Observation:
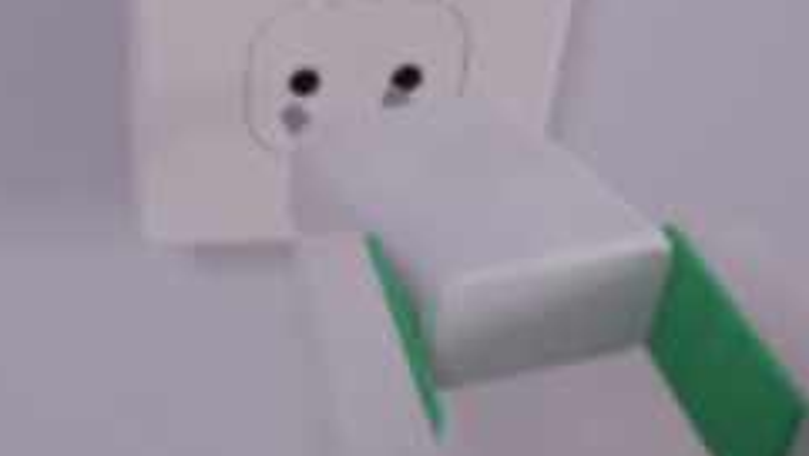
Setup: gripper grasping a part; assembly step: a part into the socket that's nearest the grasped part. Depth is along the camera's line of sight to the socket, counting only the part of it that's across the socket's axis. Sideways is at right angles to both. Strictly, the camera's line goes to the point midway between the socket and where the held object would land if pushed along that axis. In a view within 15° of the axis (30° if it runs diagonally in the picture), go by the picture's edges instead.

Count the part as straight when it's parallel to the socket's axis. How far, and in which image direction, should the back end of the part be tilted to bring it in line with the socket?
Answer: 14° to the left

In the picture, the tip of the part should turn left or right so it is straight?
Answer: right

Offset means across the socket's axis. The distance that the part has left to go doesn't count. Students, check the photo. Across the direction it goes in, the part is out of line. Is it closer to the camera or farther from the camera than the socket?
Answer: Closer

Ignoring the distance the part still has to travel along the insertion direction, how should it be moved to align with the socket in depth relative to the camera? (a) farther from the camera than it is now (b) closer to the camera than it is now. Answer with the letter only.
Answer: a

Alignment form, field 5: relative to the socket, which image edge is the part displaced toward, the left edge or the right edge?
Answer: Left edge
